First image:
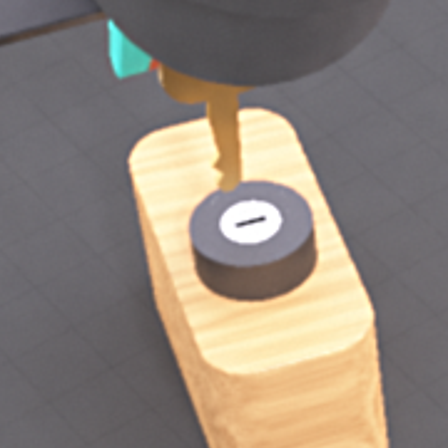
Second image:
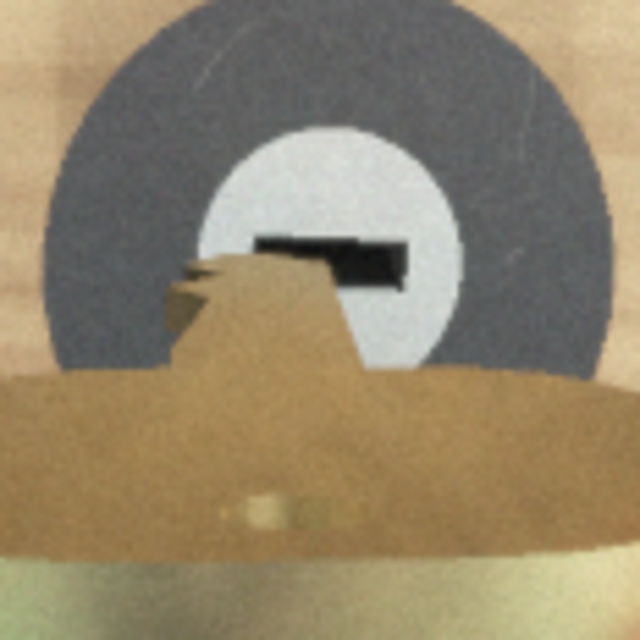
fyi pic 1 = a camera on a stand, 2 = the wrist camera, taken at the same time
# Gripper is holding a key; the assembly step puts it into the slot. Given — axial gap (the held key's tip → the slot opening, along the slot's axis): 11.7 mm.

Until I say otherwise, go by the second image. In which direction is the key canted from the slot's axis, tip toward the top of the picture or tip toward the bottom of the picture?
Up
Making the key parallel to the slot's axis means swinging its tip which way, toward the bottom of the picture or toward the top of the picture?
Down
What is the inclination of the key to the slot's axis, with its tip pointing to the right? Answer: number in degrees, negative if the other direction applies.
-3
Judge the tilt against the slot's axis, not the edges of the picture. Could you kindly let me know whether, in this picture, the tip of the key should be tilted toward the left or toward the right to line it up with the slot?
The tip should be tilted toward the right.
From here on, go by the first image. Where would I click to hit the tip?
(227, 188)
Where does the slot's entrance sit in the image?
(250, 222)
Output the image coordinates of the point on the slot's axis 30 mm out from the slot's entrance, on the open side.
(235, 123)
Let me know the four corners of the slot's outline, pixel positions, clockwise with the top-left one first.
(232, 222), (265, 214), (268, 221), (235, 229)
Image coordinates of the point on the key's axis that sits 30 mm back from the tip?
(220, 92)
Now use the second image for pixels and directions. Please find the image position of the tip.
(244, 274)
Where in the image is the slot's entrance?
(329, 262)
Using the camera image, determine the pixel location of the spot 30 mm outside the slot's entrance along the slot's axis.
(340, 314)
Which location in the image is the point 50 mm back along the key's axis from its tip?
(294, 561)
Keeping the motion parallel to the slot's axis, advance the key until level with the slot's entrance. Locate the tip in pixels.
(248, 257)
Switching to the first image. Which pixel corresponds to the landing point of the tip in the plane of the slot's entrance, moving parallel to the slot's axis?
(233, 226)
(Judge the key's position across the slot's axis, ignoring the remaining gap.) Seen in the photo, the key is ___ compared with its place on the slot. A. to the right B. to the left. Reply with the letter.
B
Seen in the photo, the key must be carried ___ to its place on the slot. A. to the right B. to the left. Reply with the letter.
A
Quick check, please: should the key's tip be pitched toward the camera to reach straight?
Yes
